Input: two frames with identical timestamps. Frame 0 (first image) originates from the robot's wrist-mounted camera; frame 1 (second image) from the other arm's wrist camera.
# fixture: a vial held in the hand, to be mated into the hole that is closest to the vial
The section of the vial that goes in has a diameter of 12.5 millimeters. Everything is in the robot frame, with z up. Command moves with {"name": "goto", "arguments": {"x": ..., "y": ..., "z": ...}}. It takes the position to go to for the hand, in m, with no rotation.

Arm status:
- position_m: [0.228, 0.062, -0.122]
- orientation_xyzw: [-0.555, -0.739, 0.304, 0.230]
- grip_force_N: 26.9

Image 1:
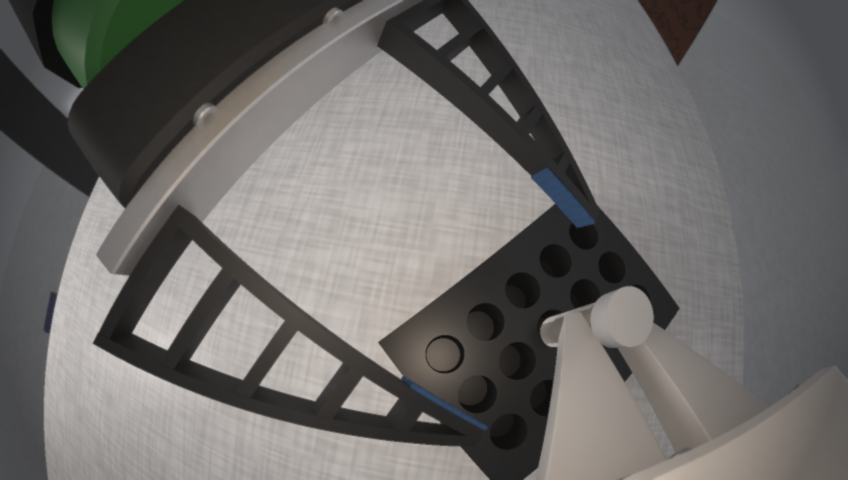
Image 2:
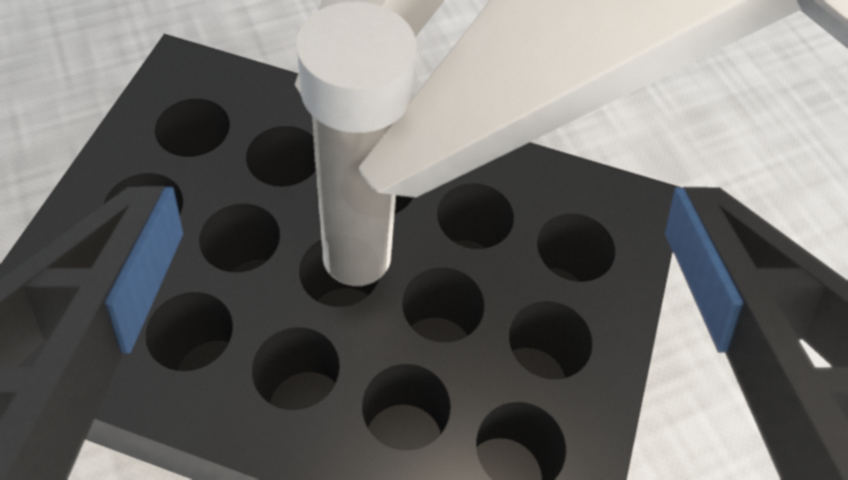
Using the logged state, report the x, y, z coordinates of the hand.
[0.228, 0.062, -0.122]

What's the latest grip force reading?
26.9 N

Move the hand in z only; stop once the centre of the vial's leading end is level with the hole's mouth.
{"name": "goto", "arguments": {"x": 0.228, "y": 0.062, "z": -0.129}}
